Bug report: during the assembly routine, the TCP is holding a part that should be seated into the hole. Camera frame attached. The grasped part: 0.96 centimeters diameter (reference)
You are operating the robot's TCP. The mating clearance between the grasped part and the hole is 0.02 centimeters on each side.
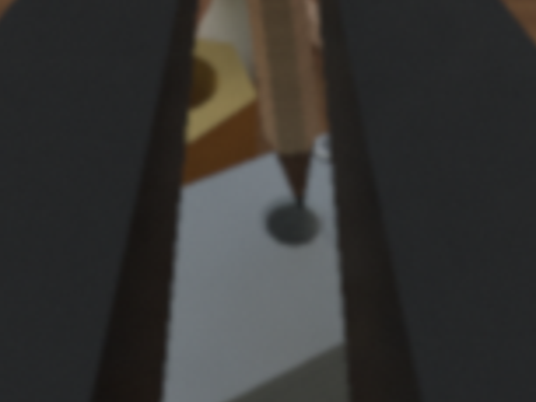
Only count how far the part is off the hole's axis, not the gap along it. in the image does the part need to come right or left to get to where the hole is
left
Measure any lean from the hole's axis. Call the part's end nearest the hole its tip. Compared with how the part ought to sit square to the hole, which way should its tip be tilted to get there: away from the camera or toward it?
Toward it
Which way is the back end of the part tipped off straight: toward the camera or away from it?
The back end is tipped toward the camera.
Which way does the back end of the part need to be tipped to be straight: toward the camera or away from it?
The back end needs to be tipped away from the camera.
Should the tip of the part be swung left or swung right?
It should be swung left.
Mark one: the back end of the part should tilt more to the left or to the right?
right
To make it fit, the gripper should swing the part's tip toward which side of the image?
Left
